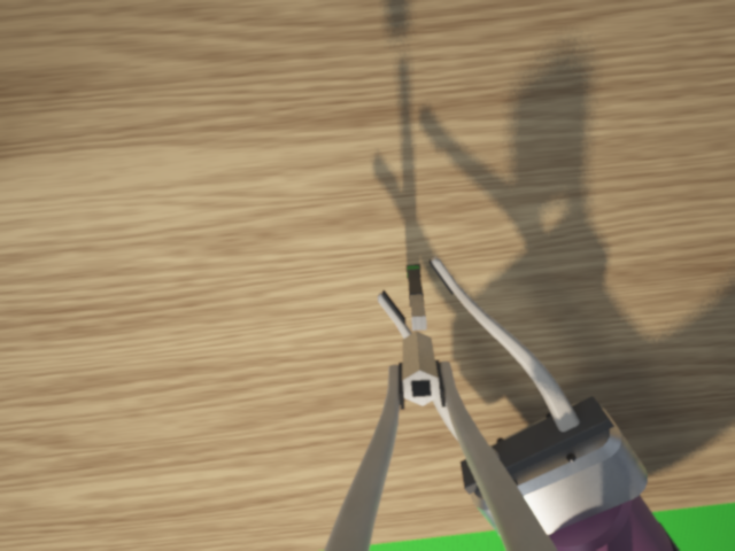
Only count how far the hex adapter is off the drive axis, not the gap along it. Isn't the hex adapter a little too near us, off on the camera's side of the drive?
No
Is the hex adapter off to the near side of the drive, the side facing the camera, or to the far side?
far
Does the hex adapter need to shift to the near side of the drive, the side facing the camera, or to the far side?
near
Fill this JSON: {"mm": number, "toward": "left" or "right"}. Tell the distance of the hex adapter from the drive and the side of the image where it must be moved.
{"mm": 2, "toward": "right"}
